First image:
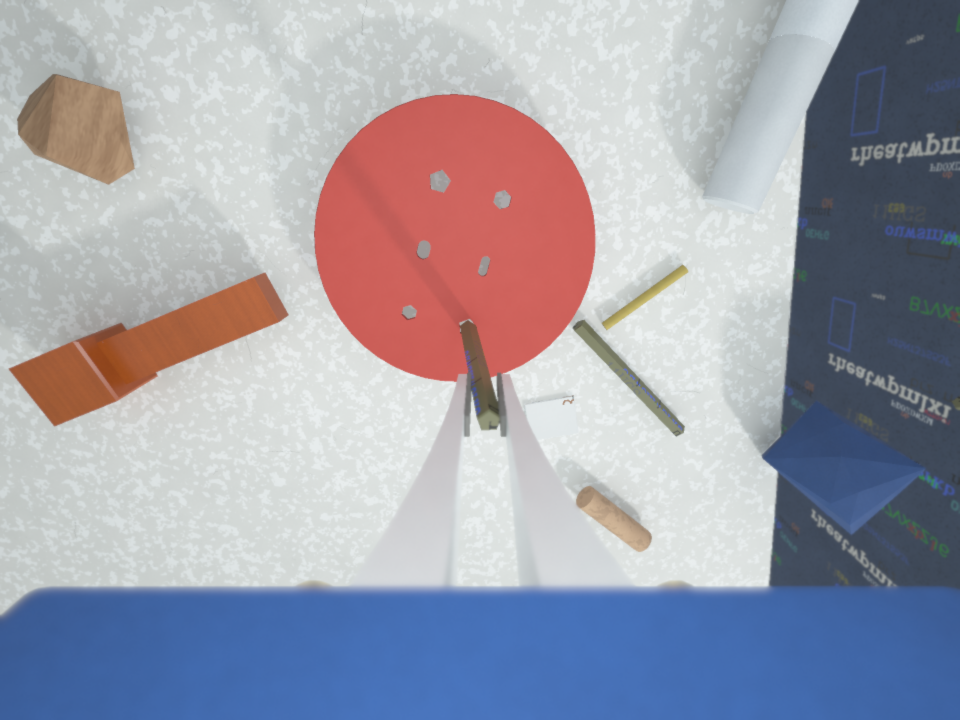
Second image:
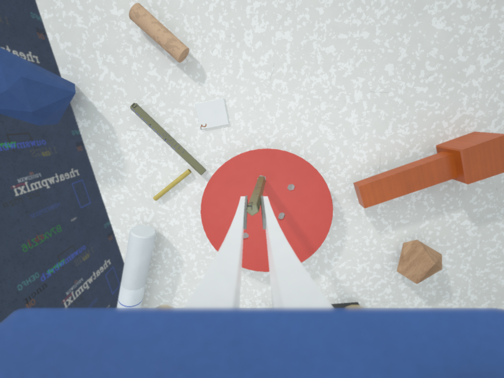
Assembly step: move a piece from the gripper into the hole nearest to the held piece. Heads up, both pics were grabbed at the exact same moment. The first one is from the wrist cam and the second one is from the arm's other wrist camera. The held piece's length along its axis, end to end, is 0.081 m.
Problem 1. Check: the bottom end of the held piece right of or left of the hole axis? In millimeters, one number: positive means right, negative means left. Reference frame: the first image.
0

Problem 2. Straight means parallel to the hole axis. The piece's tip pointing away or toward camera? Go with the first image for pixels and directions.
toward

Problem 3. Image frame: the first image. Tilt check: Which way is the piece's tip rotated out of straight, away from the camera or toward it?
The tip is rotated 3° toward the camera.

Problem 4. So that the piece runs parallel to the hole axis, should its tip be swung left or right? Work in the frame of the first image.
Right

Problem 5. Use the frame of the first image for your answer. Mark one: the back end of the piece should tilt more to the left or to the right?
left

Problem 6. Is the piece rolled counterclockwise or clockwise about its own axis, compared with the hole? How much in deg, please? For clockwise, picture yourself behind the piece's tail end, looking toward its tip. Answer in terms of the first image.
Counterclockwise, 15°
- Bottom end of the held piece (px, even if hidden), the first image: (467, 327)
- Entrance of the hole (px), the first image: (467, 327)
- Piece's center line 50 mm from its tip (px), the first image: (478, 375)
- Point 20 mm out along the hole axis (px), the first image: (467, 341)
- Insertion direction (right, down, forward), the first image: [-0.03, -0.34, 0.94]
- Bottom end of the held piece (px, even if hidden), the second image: (261, 179)
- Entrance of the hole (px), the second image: (261, 179)
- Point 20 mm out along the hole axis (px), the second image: (261, 186)
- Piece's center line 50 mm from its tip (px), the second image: (256, 194)
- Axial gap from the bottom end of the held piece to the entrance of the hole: 0 mm
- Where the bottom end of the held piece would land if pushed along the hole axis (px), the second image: (261, 179)
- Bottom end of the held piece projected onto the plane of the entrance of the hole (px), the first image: (467, 327)
